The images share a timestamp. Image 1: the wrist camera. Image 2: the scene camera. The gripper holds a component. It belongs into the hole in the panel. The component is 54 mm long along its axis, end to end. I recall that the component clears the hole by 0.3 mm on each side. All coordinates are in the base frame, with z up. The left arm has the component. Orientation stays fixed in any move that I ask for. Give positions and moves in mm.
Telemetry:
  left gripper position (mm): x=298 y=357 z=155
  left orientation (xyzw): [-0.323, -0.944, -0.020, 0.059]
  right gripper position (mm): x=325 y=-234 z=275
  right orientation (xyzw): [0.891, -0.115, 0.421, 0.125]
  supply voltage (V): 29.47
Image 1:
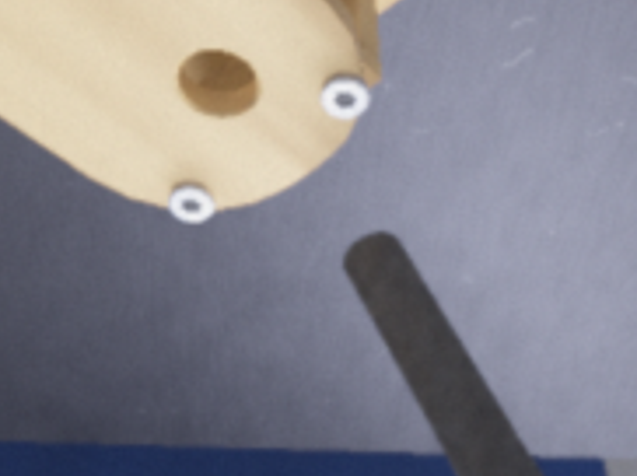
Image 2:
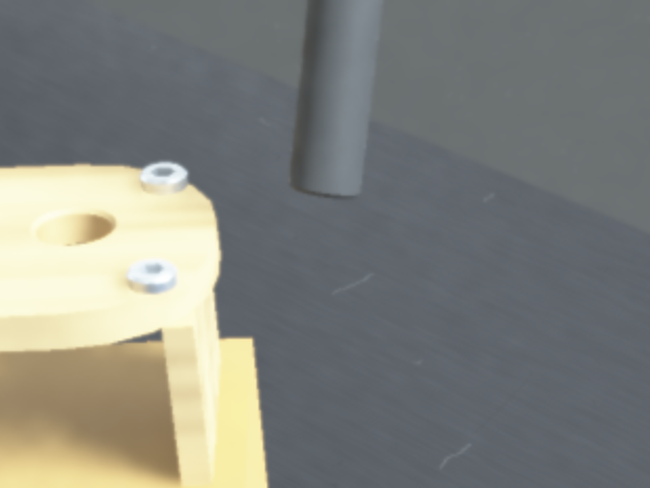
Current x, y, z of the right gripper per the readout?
x=325 y=-234 z=275
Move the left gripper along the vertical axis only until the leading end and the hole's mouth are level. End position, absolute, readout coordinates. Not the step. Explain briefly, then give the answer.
Now at x=298 y=357 z=155
Move by x=0 y=0 z=-4
x: 298 + 0 = 298
y: 357 + 0 = 357
z: 155 - 4 = 151
=> x=298 y=357 z=151
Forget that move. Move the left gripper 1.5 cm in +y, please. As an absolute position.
x=298 y=372 z=155
